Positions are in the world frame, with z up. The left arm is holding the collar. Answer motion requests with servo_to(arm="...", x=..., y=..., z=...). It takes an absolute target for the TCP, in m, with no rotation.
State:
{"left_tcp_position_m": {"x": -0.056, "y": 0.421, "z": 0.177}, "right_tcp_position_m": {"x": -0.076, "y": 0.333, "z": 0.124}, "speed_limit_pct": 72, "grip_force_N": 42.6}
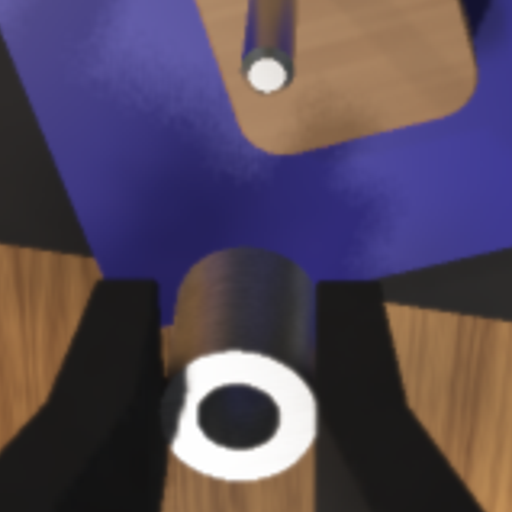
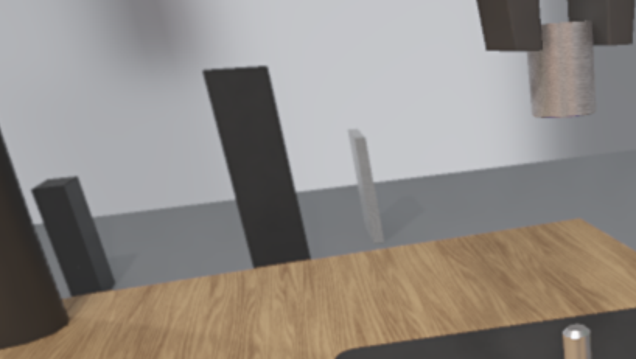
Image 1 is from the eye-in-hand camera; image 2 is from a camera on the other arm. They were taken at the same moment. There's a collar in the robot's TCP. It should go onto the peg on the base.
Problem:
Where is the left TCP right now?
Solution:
{"x": -0.056, "y": 0.421, "z": 0.177}

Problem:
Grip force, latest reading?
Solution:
42.6 N
